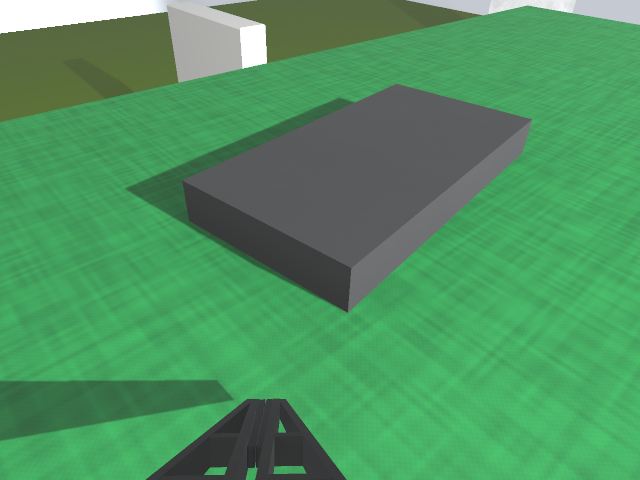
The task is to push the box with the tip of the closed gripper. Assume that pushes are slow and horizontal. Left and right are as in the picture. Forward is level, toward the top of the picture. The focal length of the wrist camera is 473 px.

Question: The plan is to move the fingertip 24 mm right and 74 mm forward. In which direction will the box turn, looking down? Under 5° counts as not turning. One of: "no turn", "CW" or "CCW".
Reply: no turn

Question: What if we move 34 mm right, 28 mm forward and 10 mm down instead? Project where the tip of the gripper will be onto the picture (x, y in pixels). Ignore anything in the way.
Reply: [377, 353]

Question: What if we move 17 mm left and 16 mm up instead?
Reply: [195, 369]

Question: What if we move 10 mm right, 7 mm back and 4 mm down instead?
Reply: [301, 441]

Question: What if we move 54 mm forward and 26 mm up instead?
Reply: [277, 218]

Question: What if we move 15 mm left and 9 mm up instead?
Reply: [208, 385]

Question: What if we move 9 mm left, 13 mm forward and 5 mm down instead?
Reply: [241, 379]
